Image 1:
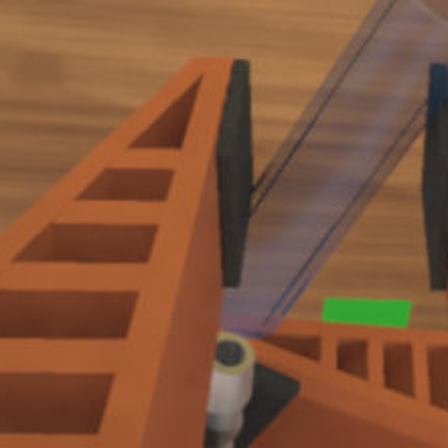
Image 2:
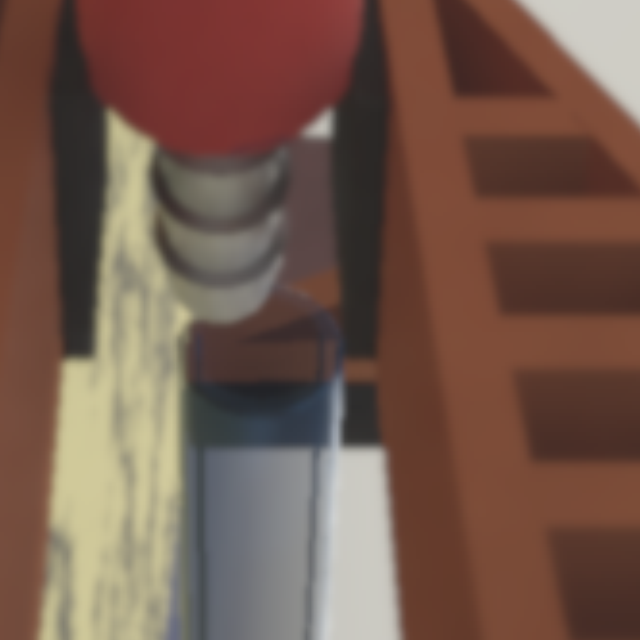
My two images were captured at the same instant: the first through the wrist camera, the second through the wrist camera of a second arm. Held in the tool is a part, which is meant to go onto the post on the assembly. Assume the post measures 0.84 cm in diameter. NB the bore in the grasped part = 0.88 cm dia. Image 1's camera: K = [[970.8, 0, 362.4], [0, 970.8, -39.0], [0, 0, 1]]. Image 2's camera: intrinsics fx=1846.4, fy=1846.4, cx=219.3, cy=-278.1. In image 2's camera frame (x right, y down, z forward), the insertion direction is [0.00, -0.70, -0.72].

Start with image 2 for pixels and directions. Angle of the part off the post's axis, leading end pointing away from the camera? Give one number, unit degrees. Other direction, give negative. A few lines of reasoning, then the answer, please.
Leading end at [260, 345]
30 mm back along its center line: [254, 611]
If it were straight, that would be at [255, 513]
The difference has a component of 102.0 px closer to the camera
At about 13.06 px/mm, that's 102.0 / 13.06 = 7.8 mm
Its back end leans asin(7.8 / 30) = 15° that way, so its leading end points farther from the camera
=> 15
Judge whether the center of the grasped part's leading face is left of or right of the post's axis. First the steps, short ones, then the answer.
Leading end at [260, 345], post at [220, 273]
Gap along the axis ≈ 12.5 mm
Pushed straight on, it lands at [262, 257]
Its miss has a component of 42.0 px right
Scale that way ≈ 15.59 px/mm
Offset = 42.0 / 15.59 = 2.7 mm
=> right
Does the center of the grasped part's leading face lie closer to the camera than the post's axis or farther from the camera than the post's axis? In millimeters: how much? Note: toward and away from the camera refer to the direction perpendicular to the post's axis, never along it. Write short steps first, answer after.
Image 2: leading end at [260, 345], post at [220, 273]
Image 1: leading end at [237, 298], post at [229, 352]
Let g be the gap along the axis, d the offset away from image 2's camera, and s the offset to the right in image 2
s ≈ 2.7 mm
In image 2 it looks 4.8 mm out along the axis: 0.46 g - 0.89 d + 0.02 s = 4.8
In image 1 it looks 6.0 mm out along the axis: 0.66 g - 0.1 d - 0.75 s = 6.0
Solving: g = 12.3 mm, d = 1.0 mm
=> farther, 1.0 mm
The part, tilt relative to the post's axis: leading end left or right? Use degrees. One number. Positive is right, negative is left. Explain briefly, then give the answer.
Leading end at [260, 345]
30 mm back along its center line: [254, 611]
If it were straight, that would be at [255, 513]
The difference has a component of 0.3 px right
At about 12.63 px/mm, that's 0.3 / 12.63 = 0.0 mm
Its back end leans asin(0.0 / 30) = 0° that way
=> 0
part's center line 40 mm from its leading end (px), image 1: [411, 50]
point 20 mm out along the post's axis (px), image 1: [262, 237]
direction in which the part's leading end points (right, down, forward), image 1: [-0.50, 0.78, 0.39]
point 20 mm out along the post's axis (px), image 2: [221, 408]
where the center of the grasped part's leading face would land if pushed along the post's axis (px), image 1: [217, 369]
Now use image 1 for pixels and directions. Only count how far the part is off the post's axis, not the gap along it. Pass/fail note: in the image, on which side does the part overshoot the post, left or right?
Left
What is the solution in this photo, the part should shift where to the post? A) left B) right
B
